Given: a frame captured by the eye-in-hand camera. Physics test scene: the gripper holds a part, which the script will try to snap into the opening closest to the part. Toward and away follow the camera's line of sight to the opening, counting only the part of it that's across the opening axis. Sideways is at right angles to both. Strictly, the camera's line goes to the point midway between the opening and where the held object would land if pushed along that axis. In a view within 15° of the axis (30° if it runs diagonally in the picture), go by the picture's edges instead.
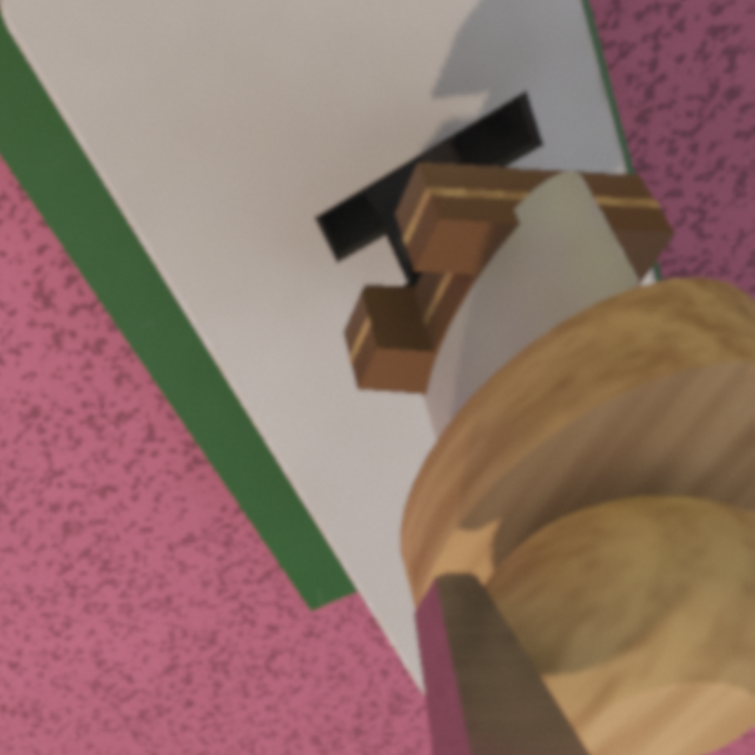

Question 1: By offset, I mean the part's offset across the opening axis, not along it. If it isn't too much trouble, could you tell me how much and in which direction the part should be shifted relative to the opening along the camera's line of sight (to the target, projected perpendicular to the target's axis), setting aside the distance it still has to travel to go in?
3.9 mm away from the camera

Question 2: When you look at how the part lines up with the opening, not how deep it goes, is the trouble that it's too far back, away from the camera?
No

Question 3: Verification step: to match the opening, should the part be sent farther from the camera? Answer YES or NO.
YES

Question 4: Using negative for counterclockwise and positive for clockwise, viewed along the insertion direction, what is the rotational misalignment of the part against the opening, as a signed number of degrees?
+38°

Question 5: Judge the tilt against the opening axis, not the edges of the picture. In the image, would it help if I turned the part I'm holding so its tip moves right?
No

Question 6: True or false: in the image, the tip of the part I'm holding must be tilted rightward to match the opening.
False
